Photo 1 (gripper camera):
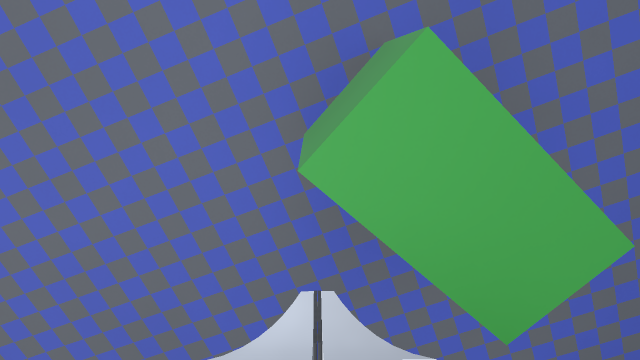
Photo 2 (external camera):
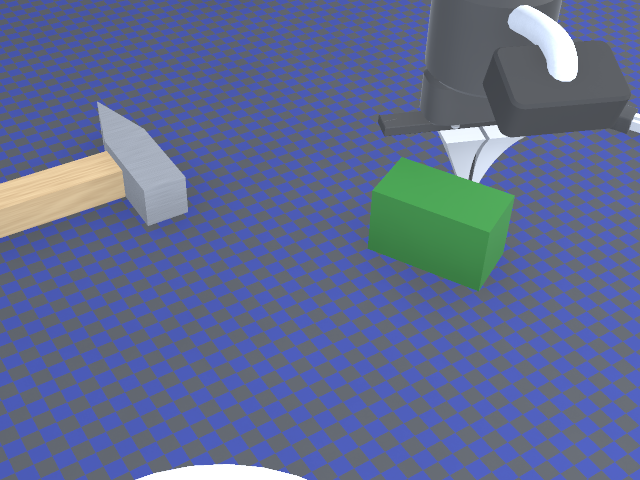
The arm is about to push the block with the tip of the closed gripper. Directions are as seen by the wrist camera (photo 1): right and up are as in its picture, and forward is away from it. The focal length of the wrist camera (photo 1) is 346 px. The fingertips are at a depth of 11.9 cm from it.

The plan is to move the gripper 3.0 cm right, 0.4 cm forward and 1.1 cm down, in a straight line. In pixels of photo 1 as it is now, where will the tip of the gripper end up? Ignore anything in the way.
(403, 328)

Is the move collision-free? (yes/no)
yes
